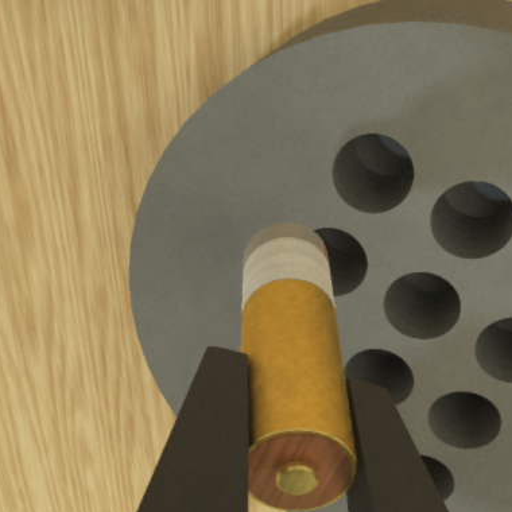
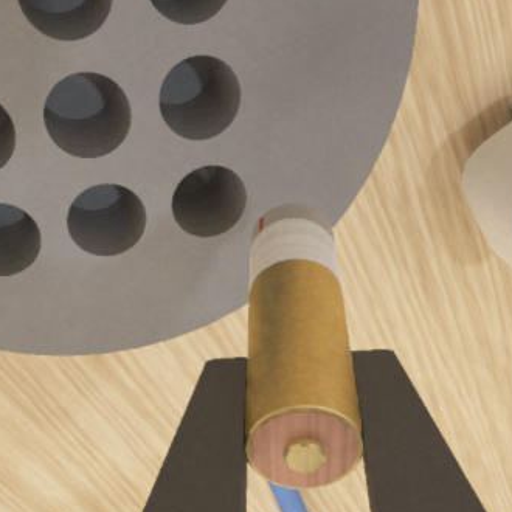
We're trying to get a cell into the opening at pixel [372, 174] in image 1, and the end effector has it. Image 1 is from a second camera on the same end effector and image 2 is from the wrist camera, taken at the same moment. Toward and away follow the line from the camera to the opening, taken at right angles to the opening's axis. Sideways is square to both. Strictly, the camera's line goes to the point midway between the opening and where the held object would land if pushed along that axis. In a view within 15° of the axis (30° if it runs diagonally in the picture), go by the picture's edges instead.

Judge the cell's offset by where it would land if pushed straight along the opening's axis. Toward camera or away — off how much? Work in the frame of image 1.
7.6 mm away from the camera.

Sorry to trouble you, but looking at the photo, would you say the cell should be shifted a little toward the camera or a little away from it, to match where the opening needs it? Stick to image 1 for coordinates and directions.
toward

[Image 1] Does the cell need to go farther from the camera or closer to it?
Closer to the camera, by 7.6 mm.

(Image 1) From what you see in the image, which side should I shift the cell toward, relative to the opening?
The right

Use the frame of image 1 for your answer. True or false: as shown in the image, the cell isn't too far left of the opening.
False

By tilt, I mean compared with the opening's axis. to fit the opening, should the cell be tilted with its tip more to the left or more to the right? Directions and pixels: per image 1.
right
